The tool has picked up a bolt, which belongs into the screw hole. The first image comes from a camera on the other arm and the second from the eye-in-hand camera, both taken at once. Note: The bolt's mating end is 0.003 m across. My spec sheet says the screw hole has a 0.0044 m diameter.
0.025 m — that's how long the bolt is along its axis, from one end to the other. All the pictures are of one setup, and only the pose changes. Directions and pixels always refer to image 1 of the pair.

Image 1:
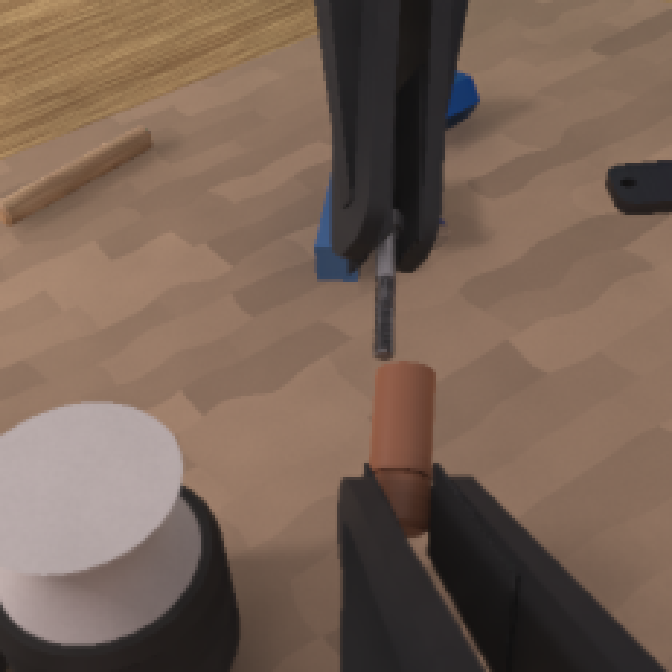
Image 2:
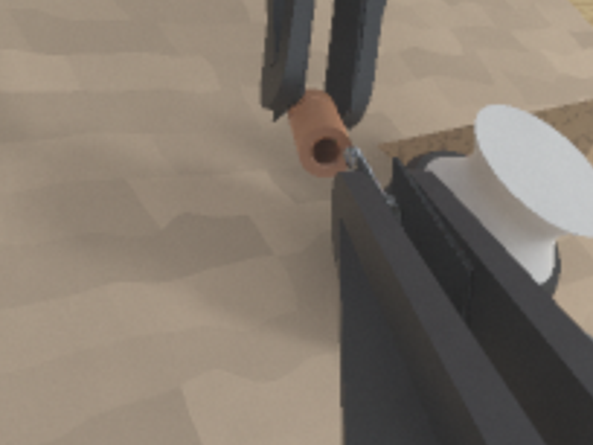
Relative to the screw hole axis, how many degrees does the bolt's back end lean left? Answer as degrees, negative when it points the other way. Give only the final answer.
2
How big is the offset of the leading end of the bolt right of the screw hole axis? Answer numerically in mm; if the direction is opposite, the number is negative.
-3.4
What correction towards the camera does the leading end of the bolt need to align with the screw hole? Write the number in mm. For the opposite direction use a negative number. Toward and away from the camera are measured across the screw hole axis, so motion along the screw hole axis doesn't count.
-1.9
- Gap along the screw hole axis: 1.8 mm

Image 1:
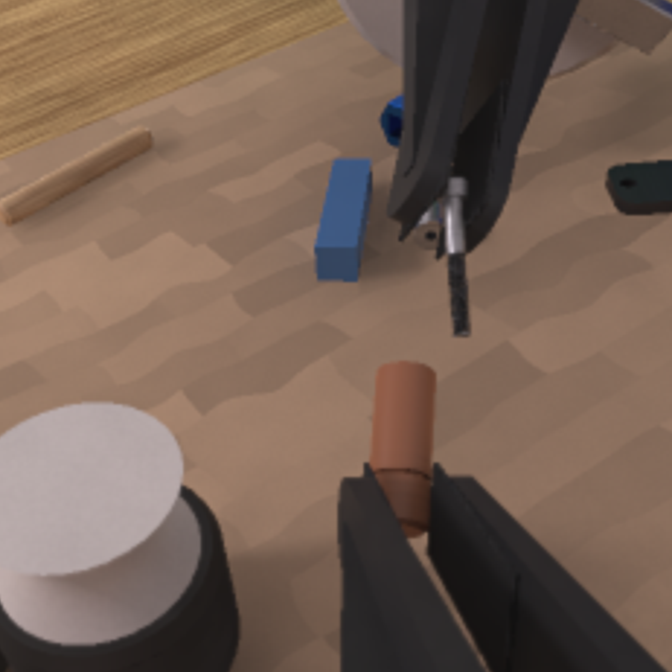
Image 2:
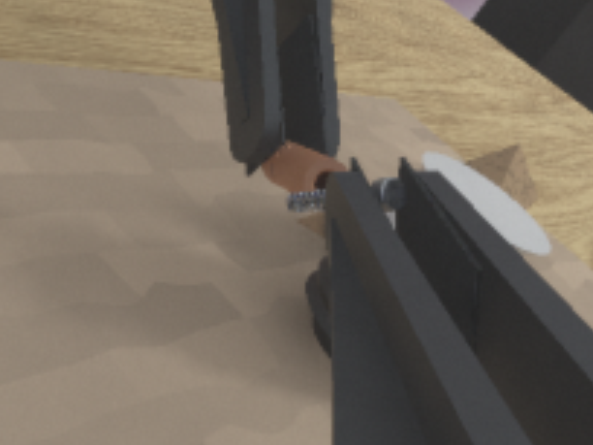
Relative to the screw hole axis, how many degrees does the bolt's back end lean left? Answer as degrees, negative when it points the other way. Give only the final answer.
6
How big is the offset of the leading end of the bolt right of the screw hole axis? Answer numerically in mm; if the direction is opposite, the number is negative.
7.9
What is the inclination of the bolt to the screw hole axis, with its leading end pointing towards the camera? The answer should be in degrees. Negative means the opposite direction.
-19
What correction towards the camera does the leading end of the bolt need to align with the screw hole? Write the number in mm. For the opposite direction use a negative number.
5.1
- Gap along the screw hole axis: 9.2 mm

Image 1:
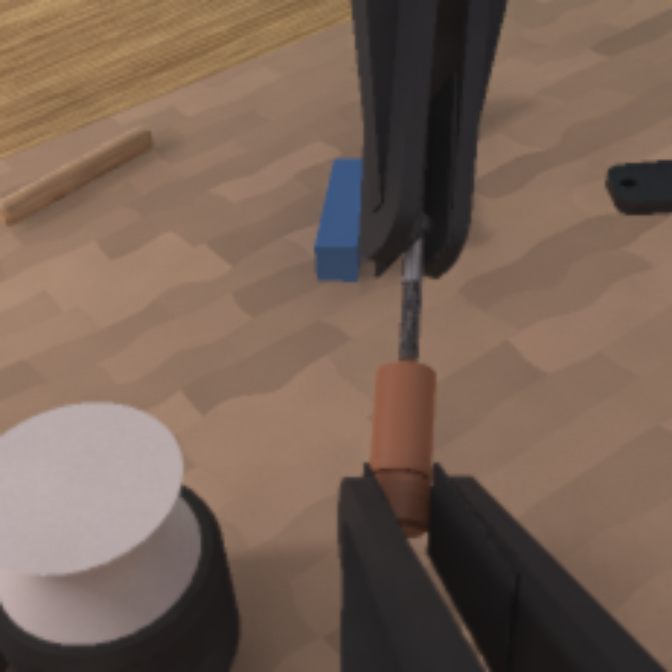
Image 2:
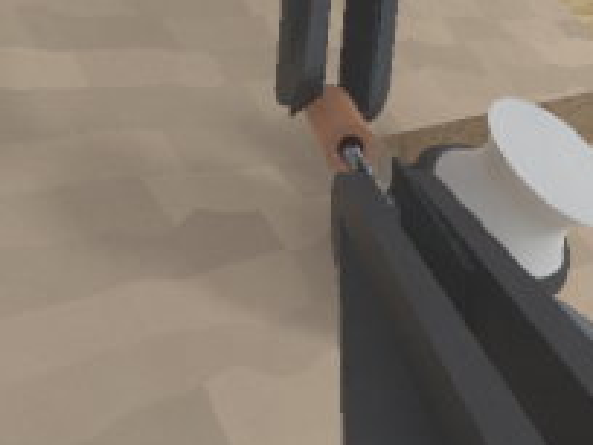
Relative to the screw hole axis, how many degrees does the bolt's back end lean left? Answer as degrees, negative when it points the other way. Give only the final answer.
0
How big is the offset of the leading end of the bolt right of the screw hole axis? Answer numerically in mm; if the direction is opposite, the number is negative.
0.2
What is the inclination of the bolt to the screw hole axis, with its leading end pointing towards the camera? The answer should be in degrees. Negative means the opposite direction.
0
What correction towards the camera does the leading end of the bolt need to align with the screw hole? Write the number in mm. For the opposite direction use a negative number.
0.1
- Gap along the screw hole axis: 2.5 mm

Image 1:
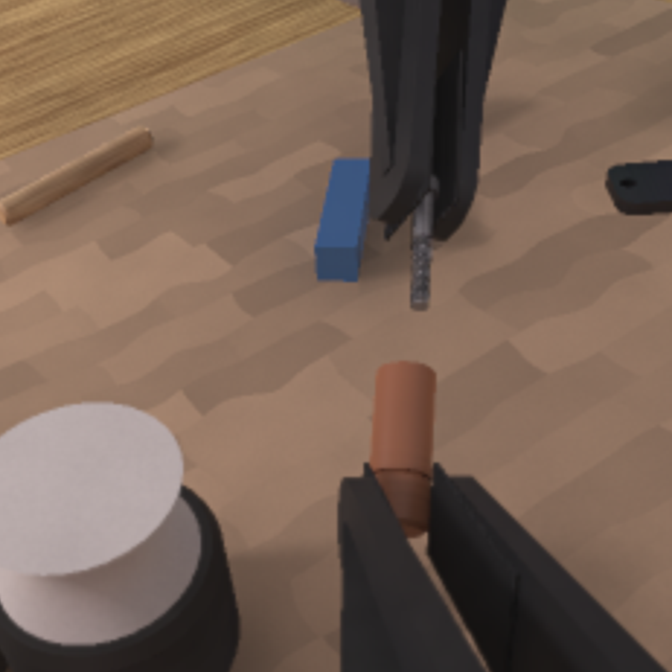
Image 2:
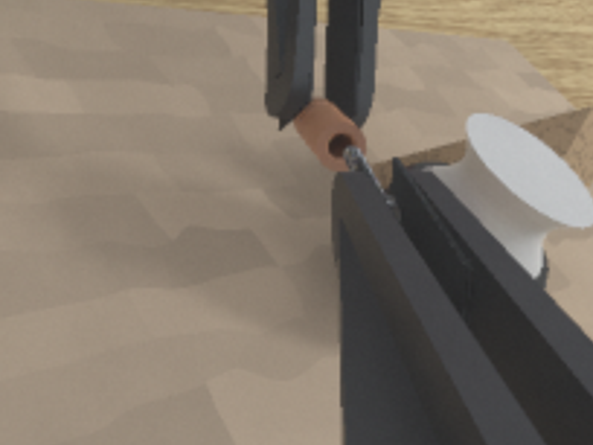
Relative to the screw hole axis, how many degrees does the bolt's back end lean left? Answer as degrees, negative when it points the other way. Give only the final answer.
0
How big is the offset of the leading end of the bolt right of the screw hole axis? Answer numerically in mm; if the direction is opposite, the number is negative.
1.4
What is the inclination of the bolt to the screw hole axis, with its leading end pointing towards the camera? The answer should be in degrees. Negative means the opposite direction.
6
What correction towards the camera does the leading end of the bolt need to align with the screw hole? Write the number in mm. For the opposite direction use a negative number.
-1.0
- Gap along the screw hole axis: 10.9 mm

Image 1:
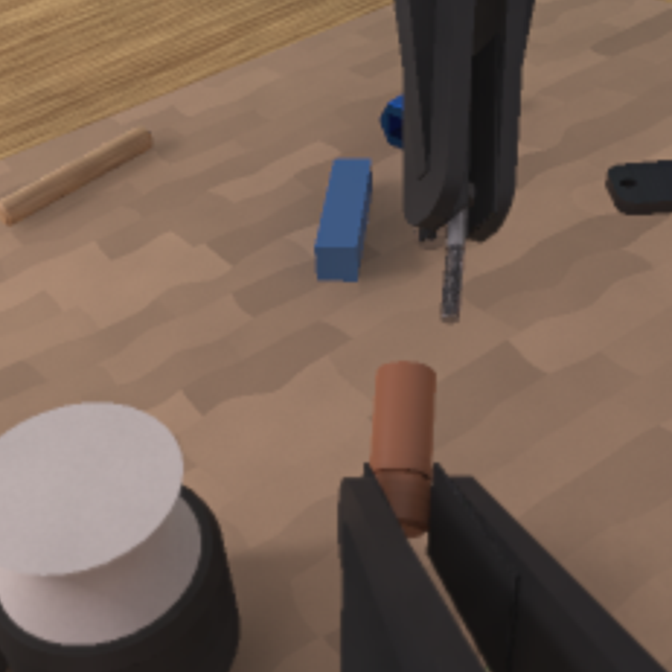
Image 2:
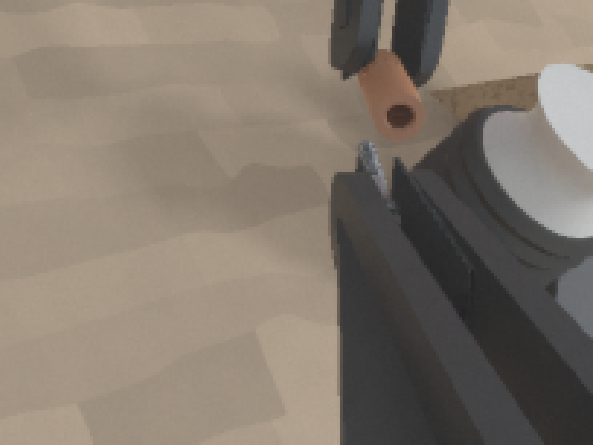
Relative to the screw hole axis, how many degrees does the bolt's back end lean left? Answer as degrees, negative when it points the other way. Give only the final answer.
-2
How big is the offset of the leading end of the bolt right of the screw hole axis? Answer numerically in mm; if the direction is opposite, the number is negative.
6.0
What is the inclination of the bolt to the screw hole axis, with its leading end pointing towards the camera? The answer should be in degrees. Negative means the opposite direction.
0
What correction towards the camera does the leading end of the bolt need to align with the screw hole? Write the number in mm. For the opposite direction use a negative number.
4.0
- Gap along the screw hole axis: 11.5 mm
